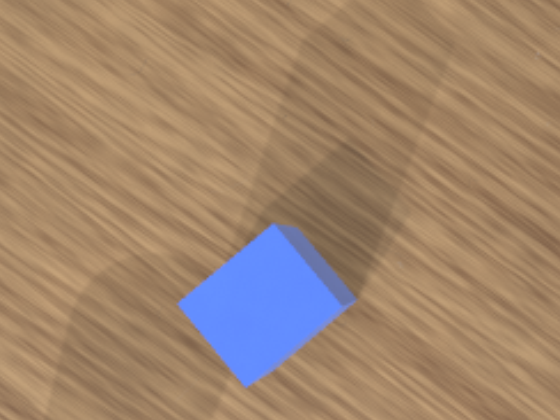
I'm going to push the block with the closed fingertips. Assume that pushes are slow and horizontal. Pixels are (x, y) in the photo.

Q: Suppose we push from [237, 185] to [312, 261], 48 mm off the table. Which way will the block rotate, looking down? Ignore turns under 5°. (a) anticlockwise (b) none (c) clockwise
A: c
